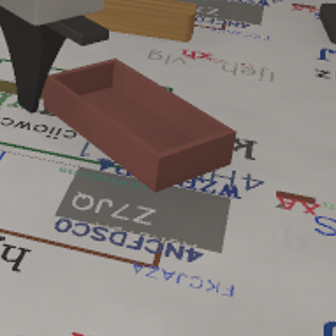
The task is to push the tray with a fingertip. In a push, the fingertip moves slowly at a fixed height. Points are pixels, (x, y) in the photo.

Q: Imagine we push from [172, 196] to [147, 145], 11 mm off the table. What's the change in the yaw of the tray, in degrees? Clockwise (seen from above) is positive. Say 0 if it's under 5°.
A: 0

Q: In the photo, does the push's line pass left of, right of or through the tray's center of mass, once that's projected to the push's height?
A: Through it

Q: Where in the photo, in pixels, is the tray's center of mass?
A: [132, 122]

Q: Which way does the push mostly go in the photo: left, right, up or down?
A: up
